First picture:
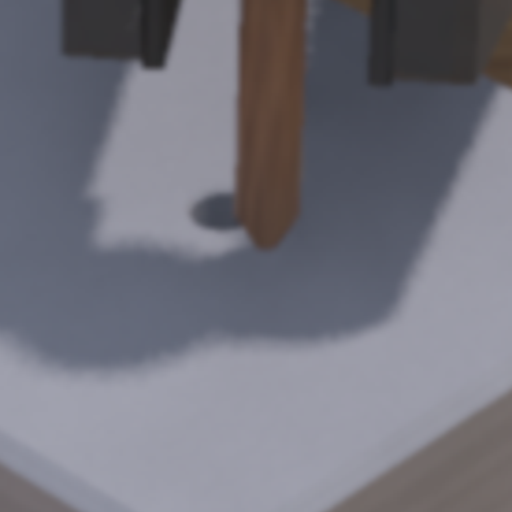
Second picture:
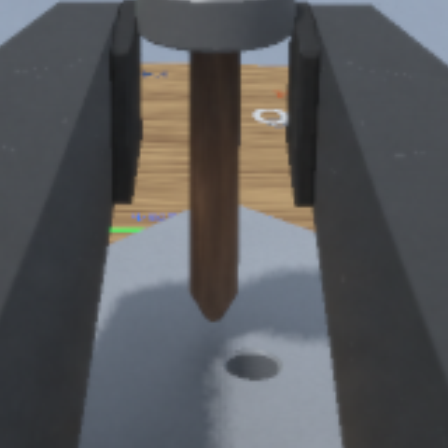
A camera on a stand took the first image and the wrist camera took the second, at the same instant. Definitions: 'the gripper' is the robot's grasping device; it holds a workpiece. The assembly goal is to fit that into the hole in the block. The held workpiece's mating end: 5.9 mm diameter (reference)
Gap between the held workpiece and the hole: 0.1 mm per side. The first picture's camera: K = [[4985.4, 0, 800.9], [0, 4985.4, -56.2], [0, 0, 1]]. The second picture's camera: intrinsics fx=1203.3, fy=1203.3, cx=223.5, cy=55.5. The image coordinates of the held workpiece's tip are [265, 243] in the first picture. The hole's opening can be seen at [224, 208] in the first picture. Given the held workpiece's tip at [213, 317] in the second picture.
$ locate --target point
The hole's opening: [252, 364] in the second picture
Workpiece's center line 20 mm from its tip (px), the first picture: [271, 54]
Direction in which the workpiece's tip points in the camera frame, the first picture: [-0.08, 0.85, 0.52]
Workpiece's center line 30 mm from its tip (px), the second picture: [215, 82]
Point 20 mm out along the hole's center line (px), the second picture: [262, 204]
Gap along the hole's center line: 1.7 mm
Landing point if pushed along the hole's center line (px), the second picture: [213, 329]
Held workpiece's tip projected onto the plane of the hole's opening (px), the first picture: [266, 259]
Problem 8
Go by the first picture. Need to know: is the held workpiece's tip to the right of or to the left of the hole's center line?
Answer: Right
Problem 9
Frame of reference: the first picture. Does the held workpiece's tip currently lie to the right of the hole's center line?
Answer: Yes
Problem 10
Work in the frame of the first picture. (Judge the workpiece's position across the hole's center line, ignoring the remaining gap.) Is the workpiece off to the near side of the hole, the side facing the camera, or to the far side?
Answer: near
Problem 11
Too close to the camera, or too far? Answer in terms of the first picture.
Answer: Too close.
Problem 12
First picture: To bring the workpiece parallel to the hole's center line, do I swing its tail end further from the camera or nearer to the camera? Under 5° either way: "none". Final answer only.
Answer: none
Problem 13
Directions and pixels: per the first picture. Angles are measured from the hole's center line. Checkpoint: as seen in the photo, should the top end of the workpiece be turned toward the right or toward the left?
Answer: left
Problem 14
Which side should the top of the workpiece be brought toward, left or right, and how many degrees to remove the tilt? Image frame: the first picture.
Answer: Left, 2°
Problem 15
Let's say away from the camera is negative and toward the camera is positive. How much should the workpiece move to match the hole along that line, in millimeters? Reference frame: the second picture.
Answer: +7.4 mm
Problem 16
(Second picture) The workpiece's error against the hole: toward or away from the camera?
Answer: Away
